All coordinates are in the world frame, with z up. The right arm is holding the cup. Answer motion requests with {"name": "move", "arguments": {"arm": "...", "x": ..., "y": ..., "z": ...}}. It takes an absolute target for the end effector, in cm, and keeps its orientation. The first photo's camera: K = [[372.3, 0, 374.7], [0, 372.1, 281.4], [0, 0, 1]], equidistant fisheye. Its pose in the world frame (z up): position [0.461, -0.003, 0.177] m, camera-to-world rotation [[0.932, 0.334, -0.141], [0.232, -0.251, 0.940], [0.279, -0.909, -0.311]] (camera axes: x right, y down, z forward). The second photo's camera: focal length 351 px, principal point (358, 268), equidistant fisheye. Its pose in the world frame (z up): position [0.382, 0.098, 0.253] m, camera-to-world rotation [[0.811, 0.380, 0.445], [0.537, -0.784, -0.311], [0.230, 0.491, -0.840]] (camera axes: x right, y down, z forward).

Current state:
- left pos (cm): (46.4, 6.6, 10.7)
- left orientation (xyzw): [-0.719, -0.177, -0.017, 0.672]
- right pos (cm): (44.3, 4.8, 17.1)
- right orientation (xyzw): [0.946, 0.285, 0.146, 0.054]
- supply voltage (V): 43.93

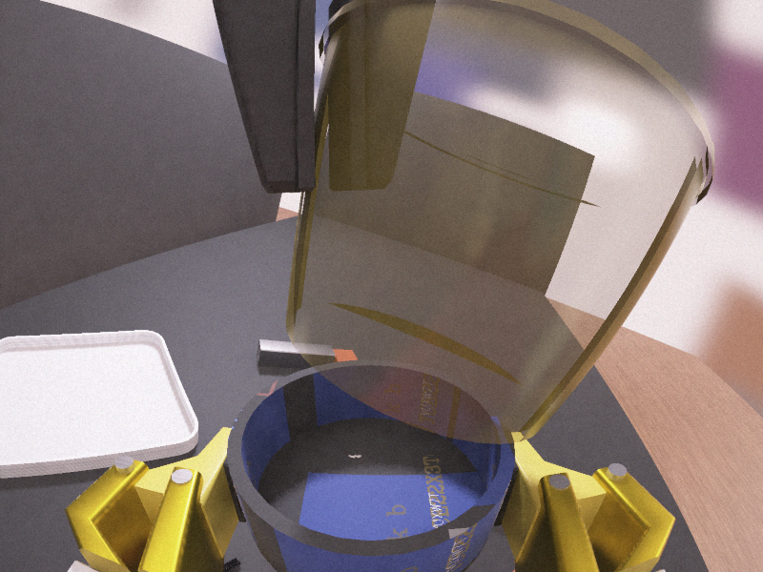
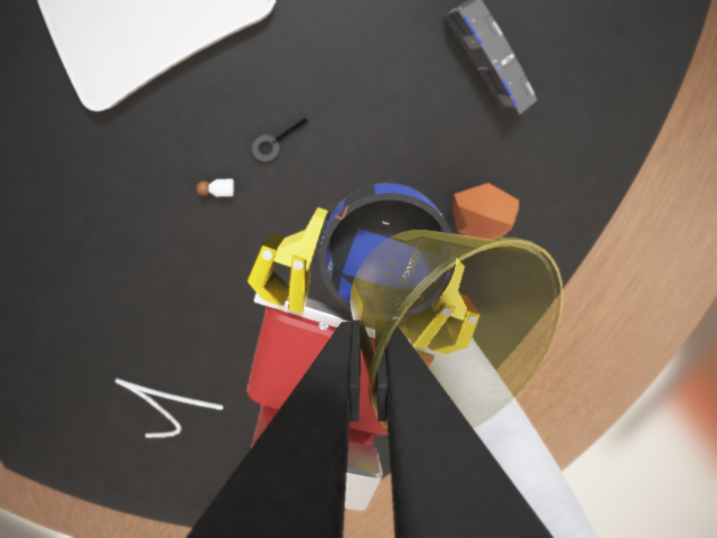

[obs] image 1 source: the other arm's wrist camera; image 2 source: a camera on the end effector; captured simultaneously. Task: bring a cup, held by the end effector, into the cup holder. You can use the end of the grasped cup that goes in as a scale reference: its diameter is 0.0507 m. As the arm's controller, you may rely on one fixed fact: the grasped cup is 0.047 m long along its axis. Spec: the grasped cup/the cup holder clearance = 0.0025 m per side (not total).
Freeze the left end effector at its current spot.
{"name": "move", "arguments": {"arm": "left", "x": 46.4, "y": 6.6, "z": 10.7}}
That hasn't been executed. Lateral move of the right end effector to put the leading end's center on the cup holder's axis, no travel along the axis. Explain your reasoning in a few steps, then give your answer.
Now at (44.3, 4.8, 17.1)
Move by (-0.9, 0.0, -0.2)
x: 44.3 - 0.9 = 43.4
y: 4.8 + 0.0 = 4.8
z: 17.1 - 0.2 = 16.9
Final answer: {"name": "move", "arguments": {"arm": "right", "x": 43.4, "y": 4.8, "z": 16.9}}
